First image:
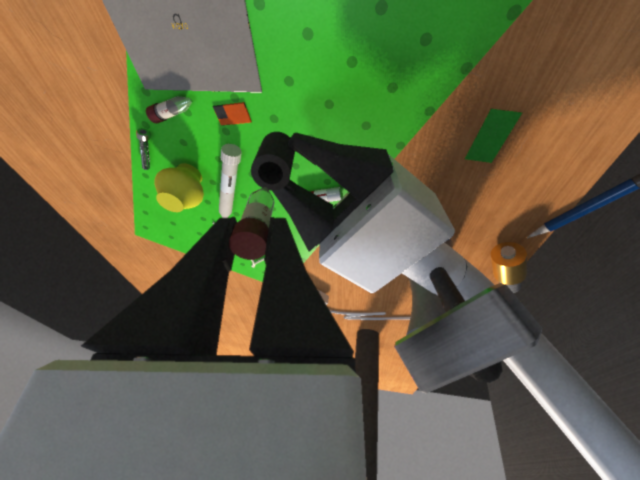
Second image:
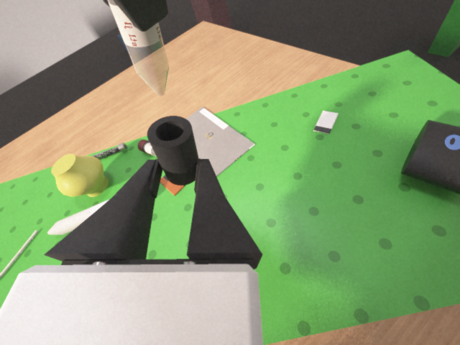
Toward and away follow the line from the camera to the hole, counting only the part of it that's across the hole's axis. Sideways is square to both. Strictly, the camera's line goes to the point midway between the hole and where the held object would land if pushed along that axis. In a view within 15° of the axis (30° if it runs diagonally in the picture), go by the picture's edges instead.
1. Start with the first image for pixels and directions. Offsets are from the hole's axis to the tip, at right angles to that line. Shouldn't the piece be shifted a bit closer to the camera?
No
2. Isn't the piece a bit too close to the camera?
Yes
